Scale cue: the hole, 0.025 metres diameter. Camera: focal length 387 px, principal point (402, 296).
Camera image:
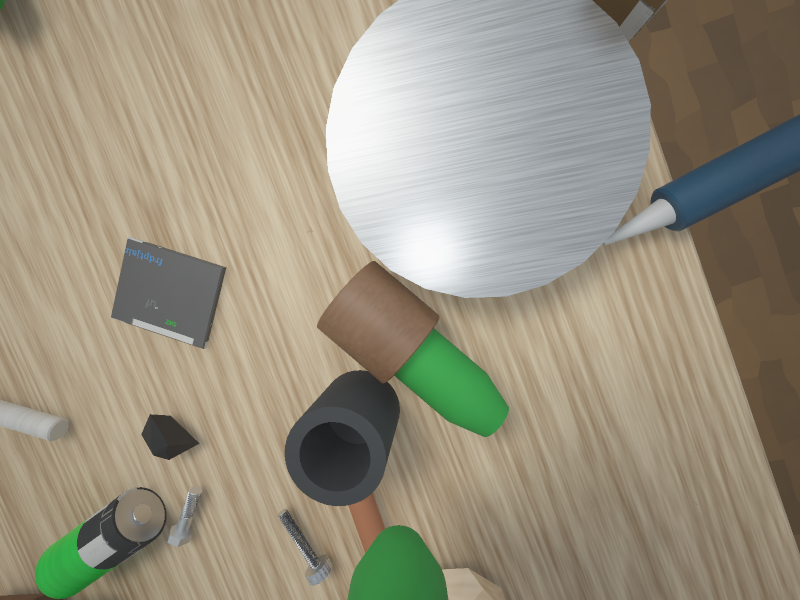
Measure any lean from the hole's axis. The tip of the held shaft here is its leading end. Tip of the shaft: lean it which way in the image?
Right
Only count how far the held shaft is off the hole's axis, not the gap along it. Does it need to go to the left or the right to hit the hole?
left
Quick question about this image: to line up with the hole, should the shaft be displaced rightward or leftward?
It should be displaced leftward.
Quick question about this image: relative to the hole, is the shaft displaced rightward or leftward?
It's displaced rightward.
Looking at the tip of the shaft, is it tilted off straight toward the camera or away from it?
Away
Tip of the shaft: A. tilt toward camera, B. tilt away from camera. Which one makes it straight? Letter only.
A
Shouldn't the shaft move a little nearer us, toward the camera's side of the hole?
Yes
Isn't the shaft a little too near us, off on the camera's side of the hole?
No
